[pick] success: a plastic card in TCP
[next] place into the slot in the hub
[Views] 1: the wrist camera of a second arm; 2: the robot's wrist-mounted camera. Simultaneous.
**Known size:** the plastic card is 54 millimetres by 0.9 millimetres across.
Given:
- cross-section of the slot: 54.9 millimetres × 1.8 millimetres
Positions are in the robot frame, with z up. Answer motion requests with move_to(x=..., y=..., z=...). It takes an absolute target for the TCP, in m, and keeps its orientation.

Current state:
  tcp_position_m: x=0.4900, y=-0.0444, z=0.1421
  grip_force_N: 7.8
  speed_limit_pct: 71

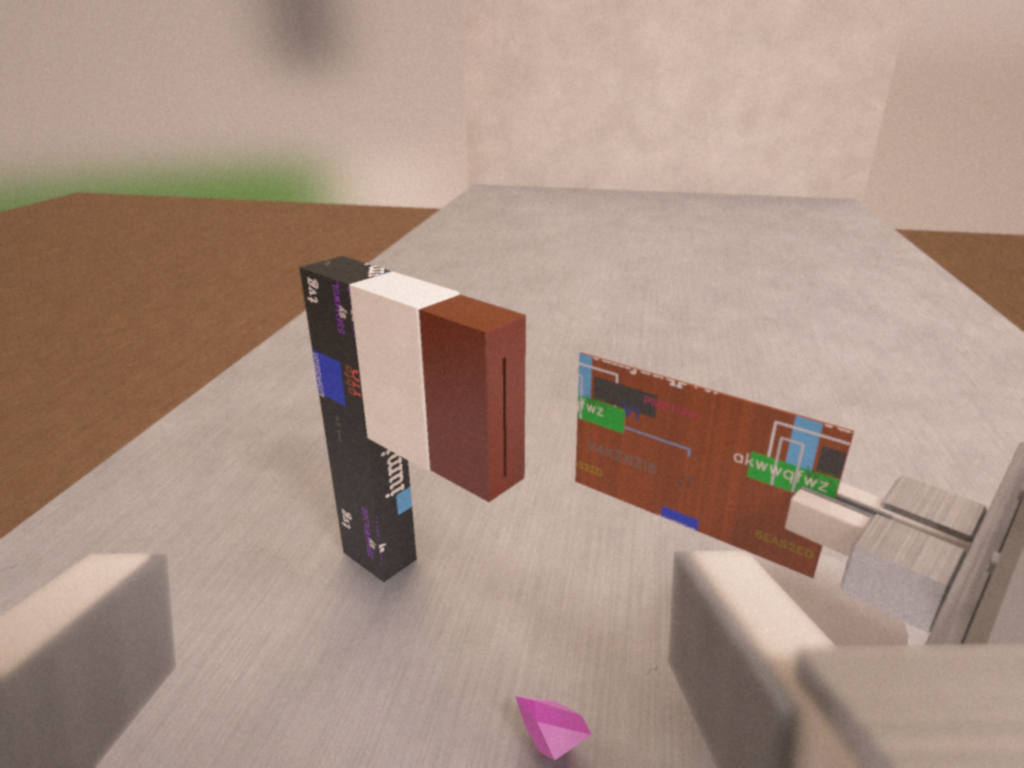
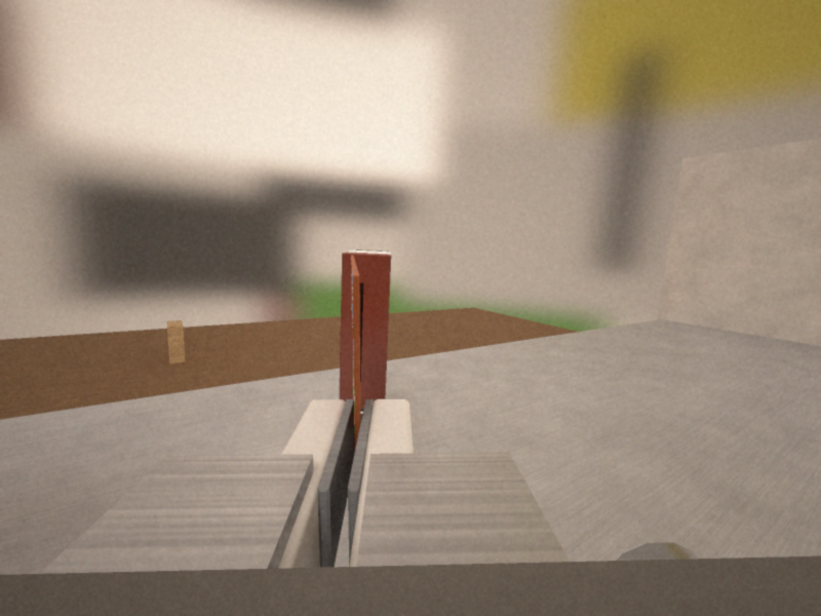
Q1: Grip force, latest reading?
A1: 7.8 N
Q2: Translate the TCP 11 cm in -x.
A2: move_to(x=0.3800, y=-0.0444, z=0.1421)
